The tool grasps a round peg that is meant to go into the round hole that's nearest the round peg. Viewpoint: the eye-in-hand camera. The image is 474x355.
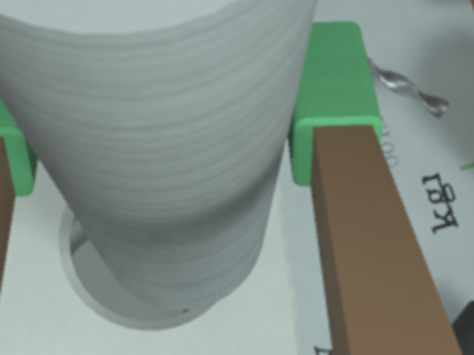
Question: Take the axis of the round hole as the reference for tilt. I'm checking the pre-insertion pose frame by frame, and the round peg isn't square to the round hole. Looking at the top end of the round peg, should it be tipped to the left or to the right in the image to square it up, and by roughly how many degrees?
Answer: To the right, about 10°

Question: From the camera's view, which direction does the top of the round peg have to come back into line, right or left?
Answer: Right

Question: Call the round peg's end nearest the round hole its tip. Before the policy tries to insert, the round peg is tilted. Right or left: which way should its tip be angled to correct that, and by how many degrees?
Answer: Left, 10 degrees

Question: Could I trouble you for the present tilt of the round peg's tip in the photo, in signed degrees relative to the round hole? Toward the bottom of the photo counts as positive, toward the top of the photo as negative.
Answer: -2°

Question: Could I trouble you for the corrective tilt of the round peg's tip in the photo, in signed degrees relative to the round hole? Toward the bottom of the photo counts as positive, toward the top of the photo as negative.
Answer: +2°

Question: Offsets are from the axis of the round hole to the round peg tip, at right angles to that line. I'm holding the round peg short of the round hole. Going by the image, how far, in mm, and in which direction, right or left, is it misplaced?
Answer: 4.2 mm, right
